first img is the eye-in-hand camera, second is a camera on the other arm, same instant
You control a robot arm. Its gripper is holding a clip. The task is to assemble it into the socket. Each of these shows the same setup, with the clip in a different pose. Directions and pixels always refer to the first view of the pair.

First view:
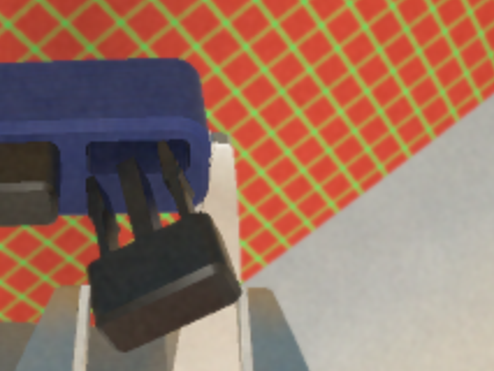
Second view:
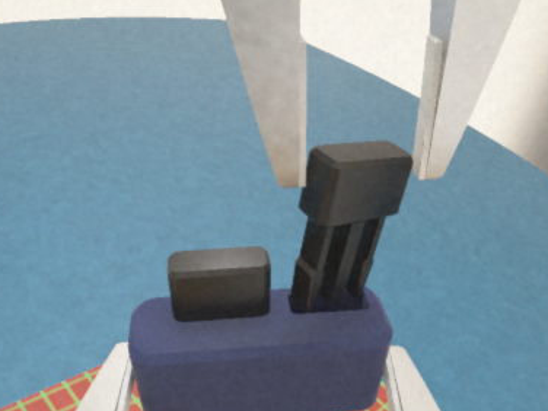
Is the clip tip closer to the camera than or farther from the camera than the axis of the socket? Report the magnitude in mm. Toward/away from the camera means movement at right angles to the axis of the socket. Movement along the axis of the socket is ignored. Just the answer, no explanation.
farther, 1.3 mm
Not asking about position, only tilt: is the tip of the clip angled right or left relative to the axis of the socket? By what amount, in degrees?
left, 8°
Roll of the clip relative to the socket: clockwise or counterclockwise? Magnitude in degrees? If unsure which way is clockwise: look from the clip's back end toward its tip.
counterclockwise, 25°
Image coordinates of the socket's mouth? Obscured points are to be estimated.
(138, 157)
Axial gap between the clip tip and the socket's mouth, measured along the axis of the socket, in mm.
2.6 mm

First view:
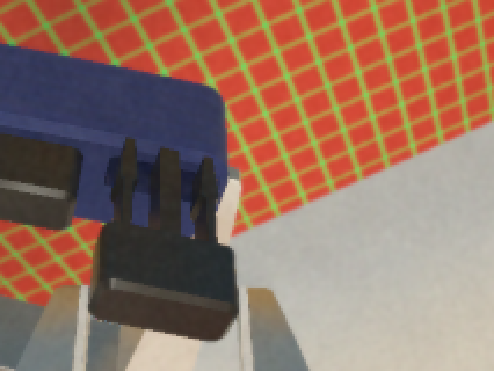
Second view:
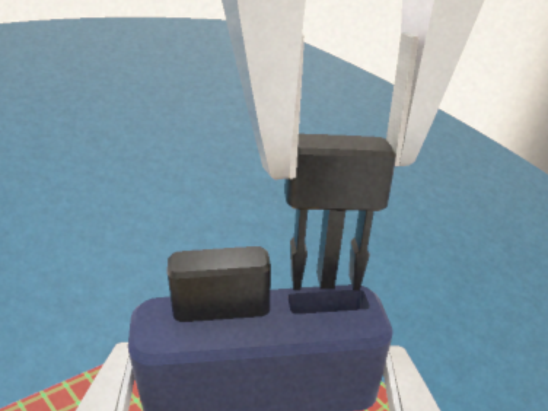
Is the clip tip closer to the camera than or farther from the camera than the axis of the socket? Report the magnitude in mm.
closer, 5.6 mm
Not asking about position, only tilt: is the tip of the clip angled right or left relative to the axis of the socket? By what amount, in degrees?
left, 1°
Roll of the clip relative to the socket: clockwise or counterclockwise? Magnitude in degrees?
clockwise, 4°
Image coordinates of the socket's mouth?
(156, 180)
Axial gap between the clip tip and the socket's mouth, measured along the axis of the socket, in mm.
1.2 mm

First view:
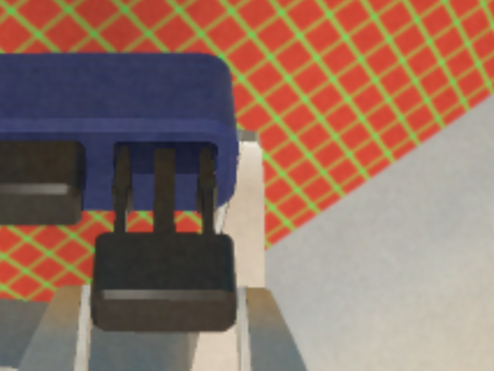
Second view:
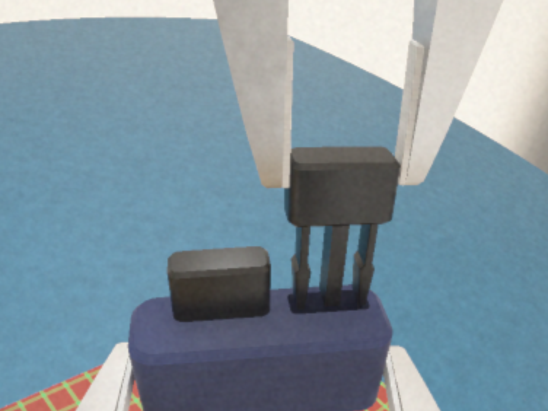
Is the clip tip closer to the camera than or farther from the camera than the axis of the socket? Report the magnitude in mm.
0.0 mm
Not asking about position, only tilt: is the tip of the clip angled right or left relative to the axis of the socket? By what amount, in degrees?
0°
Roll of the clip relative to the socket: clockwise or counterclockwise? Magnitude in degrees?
0°
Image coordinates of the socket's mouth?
(164, 157)
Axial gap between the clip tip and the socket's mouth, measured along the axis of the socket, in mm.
0.9 mm

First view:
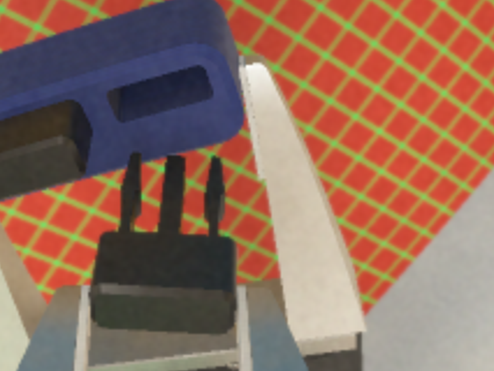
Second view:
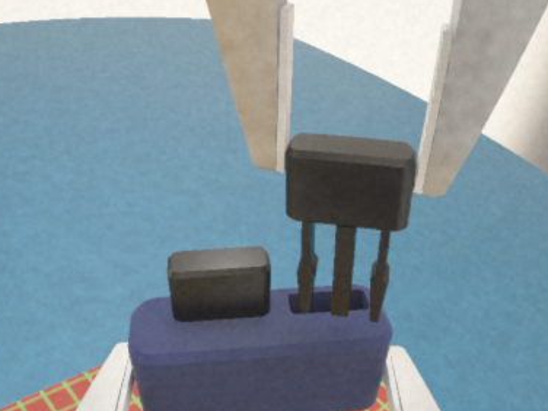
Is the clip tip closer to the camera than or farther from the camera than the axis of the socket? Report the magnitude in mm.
farther, 10.7 mm
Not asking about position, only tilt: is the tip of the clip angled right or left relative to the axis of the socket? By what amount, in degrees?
right, 2°
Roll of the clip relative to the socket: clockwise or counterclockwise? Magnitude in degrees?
clockwise, 19°
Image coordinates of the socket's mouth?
(159, 94)
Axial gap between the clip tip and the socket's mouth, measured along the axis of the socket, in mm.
7.9 mm
